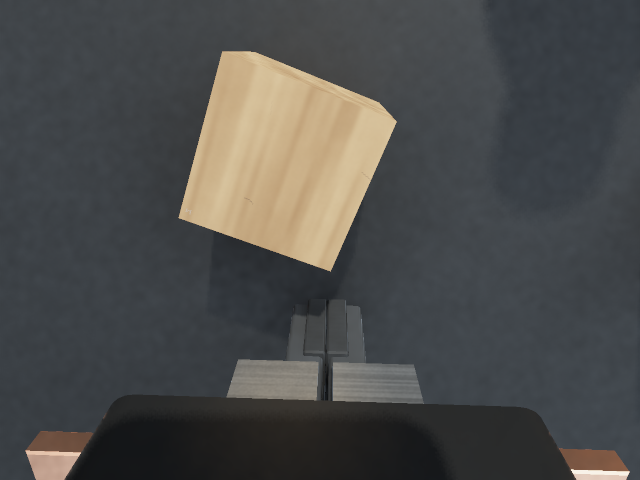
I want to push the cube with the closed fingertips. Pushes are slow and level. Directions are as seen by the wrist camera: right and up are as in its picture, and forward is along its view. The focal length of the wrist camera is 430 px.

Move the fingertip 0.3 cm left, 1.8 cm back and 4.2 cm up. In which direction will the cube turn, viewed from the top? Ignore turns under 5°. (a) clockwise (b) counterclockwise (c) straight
b
